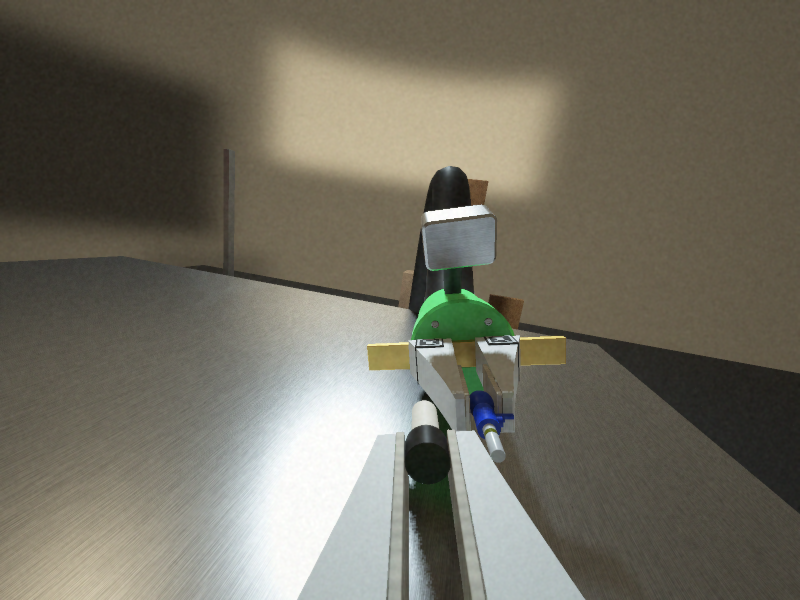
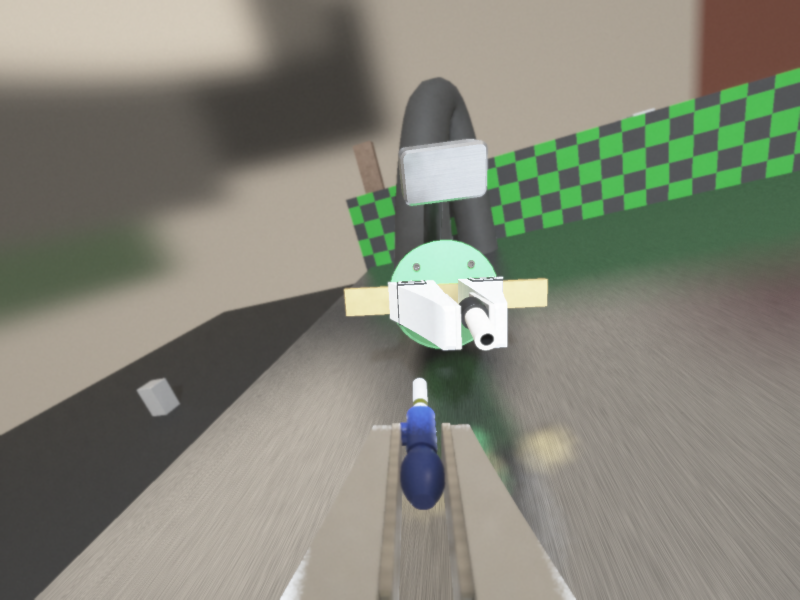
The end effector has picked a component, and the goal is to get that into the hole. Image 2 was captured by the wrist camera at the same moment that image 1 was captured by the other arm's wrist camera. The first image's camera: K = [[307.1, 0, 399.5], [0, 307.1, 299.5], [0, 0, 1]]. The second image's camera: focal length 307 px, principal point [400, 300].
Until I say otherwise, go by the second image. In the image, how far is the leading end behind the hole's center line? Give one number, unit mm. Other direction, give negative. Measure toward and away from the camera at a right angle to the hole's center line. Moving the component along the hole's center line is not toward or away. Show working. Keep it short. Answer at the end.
The second image: leading end at [419, 383], hole at [487, 339]
The first image: leading end at [498, 456], hole at [424, 412]
Let g be the gap along the axis, d the offset away from the second image's camera, and s the offset to the right in the second image
s ≈ -25.6 mm
In the second image it looks 3.4 mm out along the axis: 0.56 g + 0.81 d + 0.18 s = 3.4
In the first image it looks -13.9 mm out along the axis: 0.47 g - 0.85 d + 0.22 s = -13.9
Solving: g = 0.1 mm, d = 9.8 mm
Answer: 9.8
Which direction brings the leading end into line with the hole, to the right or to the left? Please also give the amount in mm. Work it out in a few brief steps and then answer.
Leading end at [419, 383], hole at [487, 339]
Gap along the axis ≈ 0.3 mm
Pushed straight in, it lands at [419, 382]
Its miss has a component of 77.0 px to the left
Scale that way ≈ 3.0 px/mm
Offset = 77.0 / 3.0 = 25.7 mm
Answer: 25.7 mm right
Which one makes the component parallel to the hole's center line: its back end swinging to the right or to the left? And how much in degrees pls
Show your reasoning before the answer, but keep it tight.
Leading end at [419, 383]
30 mm back along its center line: [421, 459]
If it were straight, that would be at [427, 458]
The difference has a component of 5.9 px to the left
At about 3.88 px/mm, that's 5.9 / 3.88 = 1.5 mm
Its back end leans asin(1.5 / 30) = 3° that way, so its leading end points to the right
Answer: 3° right
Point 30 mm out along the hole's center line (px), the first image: [421, 375]
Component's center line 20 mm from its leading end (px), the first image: [486, 422]
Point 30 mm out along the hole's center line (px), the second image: [522, 404]
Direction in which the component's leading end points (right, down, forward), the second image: [0.04, -0.39, 0.92]
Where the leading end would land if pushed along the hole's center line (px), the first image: [498, 456]
